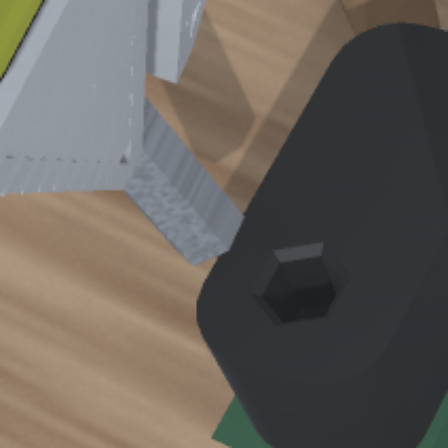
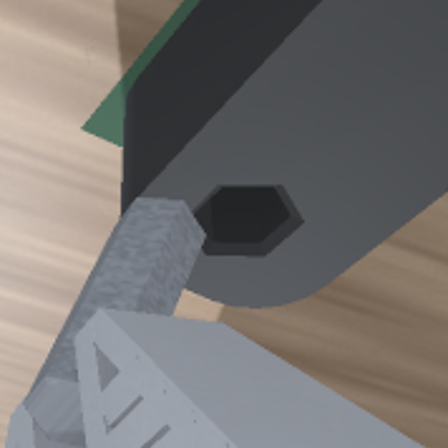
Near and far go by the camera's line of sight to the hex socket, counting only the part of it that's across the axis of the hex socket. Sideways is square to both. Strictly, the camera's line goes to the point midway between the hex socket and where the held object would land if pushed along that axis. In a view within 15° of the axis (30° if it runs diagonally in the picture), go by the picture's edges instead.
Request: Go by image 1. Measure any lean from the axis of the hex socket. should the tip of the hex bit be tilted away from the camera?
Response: yes
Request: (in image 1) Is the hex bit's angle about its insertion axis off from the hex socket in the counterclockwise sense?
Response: Yes.
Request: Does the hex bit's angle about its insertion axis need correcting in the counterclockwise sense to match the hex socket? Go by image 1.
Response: No.
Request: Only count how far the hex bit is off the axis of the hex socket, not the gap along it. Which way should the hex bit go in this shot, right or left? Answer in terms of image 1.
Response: It should go right.
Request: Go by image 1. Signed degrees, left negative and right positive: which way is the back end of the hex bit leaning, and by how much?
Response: -12°
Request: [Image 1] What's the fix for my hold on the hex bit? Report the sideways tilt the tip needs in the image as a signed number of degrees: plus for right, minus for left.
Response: -12°
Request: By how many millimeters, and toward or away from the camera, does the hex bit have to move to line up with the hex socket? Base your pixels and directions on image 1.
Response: 7 mm toward the camera.
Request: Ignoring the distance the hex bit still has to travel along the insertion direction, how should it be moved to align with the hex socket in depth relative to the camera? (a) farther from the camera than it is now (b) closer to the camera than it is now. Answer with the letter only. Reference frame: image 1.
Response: b
